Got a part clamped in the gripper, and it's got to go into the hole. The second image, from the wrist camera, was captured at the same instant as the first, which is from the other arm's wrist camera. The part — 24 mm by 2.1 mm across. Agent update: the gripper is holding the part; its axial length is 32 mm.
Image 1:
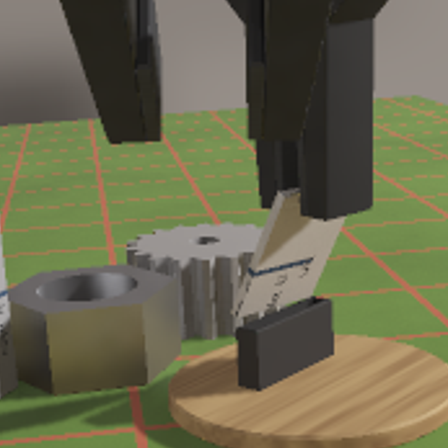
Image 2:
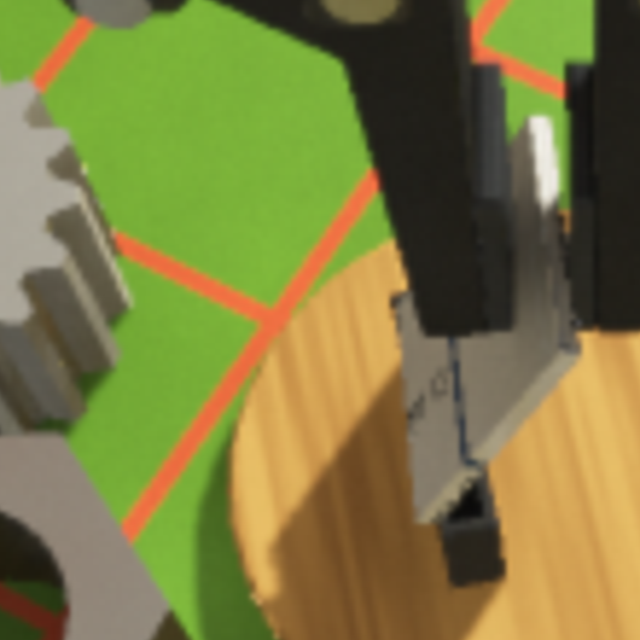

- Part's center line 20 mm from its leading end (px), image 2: [497, 306]
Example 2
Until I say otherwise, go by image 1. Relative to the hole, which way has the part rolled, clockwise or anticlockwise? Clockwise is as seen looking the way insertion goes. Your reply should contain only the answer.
Clockwise
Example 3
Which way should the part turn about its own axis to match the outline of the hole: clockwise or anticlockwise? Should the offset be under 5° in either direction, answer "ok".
Anticlockwise
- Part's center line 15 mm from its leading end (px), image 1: [294, 251]
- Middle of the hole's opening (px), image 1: [285, 312]
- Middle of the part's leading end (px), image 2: [415, 414]
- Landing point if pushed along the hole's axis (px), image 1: [272, 312]
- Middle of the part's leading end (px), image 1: [271, 305]
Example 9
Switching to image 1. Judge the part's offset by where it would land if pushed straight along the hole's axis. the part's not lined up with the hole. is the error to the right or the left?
to the left
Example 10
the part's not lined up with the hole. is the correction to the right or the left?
to the right
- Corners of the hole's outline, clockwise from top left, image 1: [243, 326], [312, 297], [325, 299], [256, 329]
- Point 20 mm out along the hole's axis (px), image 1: [282, 225]
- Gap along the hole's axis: 1.7 mm
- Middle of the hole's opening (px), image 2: [442, 405]
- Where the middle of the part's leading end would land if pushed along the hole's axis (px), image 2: [416, 422]
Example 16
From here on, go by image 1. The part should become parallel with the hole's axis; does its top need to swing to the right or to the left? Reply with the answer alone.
Left
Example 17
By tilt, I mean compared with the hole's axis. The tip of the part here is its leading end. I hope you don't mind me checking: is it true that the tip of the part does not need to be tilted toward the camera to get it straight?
No
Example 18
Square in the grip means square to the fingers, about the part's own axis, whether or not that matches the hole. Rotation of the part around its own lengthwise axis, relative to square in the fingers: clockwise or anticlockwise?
Anticlockwise
